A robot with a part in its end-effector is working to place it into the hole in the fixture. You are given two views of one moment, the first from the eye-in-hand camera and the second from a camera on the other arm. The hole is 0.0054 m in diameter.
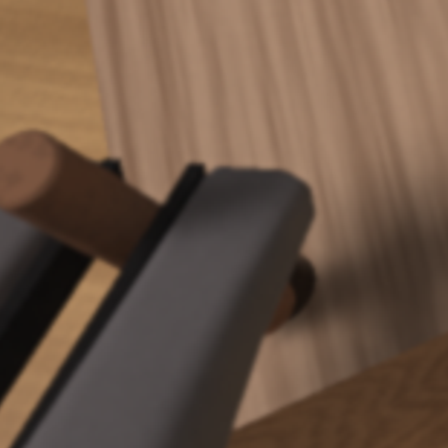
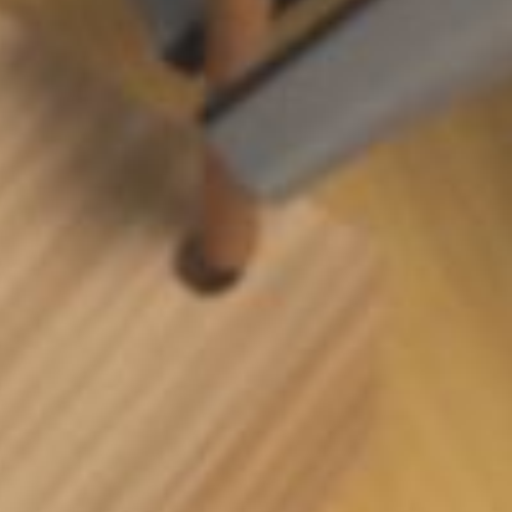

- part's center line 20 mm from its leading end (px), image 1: (163, 249)
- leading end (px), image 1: (266, 307)
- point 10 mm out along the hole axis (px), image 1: (234, 254)
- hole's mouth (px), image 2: (208, 264)
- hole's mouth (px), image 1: (278, 287)
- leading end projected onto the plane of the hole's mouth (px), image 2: (229, 255)
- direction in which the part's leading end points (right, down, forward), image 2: [-0.01, 0.53, 0.84]
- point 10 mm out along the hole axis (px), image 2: (206, 197)
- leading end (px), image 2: (229, 247)
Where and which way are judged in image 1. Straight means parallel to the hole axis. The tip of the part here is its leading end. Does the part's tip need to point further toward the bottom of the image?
Yes
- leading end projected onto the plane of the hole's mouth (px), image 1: (271, 311)
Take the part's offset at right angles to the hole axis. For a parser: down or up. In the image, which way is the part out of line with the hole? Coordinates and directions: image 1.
down
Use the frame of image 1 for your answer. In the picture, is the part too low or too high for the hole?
It's too low in the picture.
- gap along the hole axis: 1 mm
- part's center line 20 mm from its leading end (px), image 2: (234, 105)
